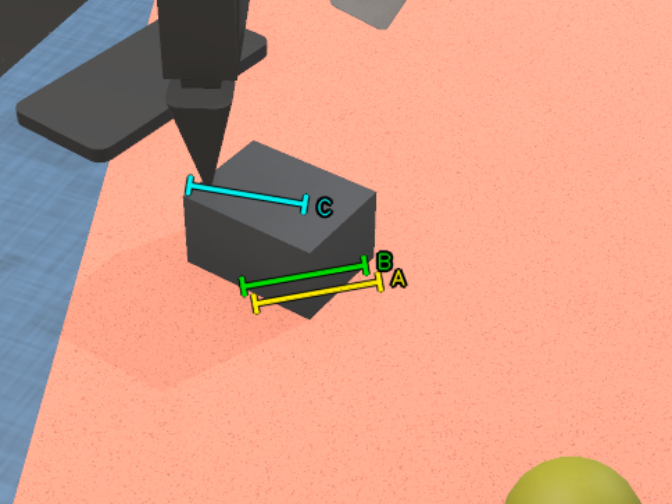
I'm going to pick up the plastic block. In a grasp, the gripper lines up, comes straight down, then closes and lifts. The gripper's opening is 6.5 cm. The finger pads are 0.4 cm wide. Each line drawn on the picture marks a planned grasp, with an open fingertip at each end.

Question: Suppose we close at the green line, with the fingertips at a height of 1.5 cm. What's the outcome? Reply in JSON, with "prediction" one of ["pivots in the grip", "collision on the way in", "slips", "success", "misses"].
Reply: {"prediction": "slips"}
